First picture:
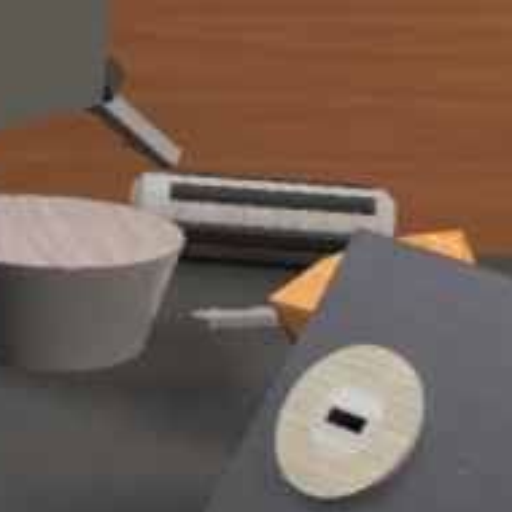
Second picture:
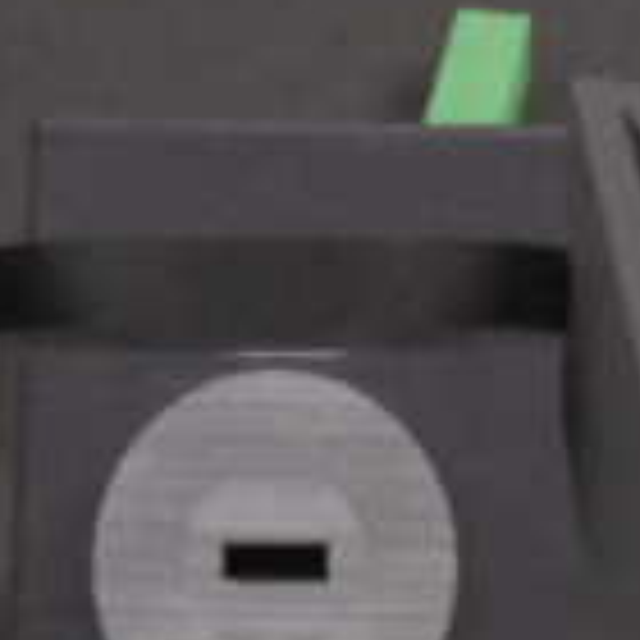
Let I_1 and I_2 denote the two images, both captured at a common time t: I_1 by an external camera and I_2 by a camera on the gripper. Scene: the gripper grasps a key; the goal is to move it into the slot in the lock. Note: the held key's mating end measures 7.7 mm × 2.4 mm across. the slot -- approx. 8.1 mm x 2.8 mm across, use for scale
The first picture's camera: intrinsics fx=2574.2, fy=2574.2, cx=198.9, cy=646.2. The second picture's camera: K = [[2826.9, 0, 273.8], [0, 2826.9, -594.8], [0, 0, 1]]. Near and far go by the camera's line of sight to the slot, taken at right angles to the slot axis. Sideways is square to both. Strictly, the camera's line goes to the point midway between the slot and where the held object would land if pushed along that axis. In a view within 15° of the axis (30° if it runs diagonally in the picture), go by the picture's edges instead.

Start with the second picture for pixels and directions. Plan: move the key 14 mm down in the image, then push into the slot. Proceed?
Yes. It's already straight, so go ahead.
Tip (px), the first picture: (169, 162)
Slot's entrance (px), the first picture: (346, 420)
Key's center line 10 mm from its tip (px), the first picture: (130, 128)
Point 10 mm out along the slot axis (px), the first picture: (314, 395)
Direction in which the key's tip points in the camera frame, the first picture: [0.55, 0.34, 0.77]
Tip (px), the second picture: (274, 334)
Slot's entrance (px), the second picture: (274, 561)
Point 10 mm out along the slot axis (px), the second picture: (274, 566)
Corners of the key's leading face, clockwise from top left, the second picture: (253, 311), (294, 311), (295, 357), (253, 357)
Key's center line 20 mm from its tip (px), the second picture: (274, 316)
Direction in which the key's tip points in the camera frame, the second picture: [0.00, 0.35, 0.94]
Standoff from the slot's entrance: 63 mm
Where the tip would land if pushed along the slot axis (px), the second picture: (274, 370)
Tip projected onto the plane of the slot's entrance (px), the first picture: (383, 347)

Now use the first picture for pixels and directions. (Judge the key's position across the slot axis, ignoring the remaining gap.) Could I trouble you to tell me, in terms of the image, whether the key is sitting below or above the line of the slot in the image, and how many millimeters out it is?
Above, 13 mm

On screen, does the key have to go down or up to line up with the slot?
Down
